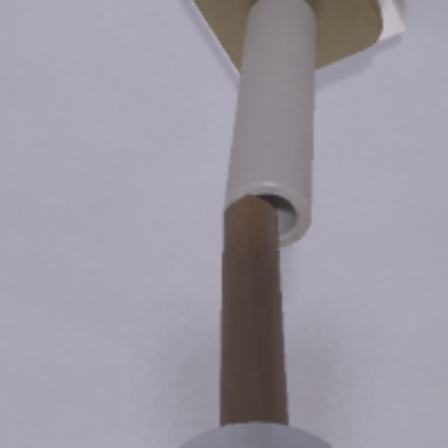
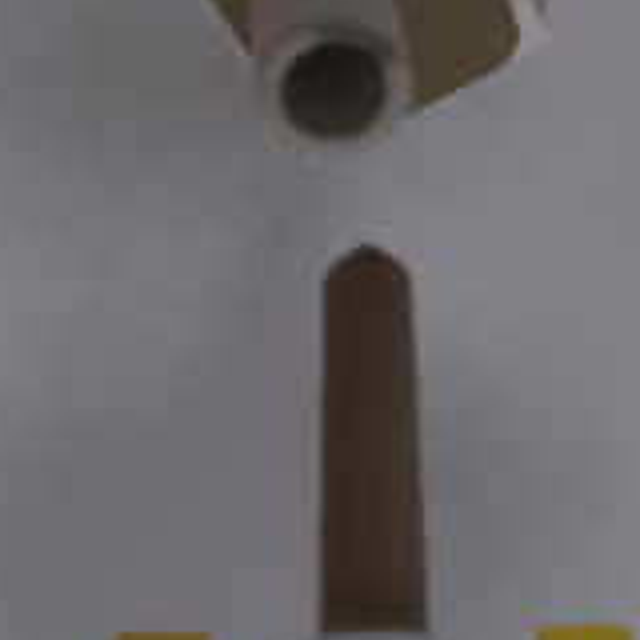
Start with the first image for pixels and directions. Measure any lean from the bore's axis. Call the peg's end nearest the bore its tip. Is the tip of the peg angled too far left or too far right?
Too far left

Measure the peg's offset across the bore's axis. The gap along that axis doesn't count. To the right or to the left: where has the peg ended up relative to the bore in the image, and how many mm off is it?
To the left, 3 mm

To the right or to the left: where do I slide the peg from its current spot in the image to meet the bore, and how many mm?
To the right, 3 mm

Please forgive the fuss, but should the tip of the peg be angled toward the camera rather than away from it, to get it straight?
Yes

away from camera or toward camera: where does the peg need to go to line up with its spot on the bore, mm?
away from camera, 11 mm

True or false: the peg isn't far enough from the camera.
True
